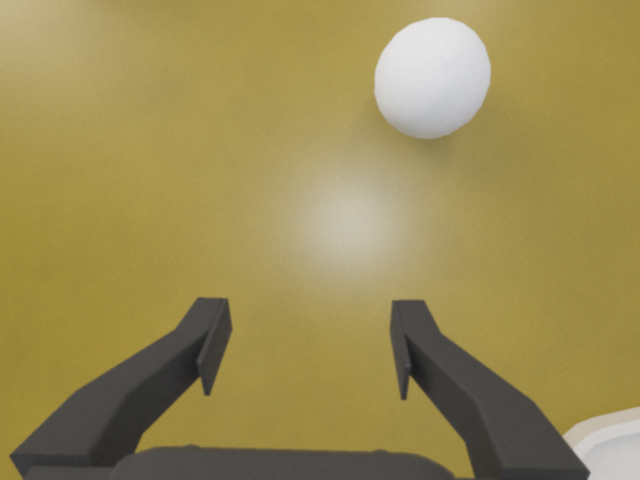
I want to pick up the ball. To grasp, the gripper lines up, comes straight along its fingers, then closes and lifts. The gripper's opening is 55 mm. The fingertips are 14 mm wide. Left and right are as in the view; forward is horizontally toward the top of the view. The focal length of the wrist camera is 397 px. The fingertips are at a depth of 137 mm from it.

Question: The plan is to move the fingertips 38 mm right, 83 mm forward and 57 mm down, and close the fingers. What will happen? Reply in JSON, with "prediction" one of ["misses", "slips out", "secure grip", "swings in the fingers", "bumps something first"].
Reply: {"prediction": "bumps something first"}

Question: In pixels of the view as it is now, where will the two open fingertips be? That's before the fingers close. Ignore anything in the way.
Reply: (338, 127) and (450, 127)

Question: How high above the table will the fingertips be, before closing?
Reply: 19 mm
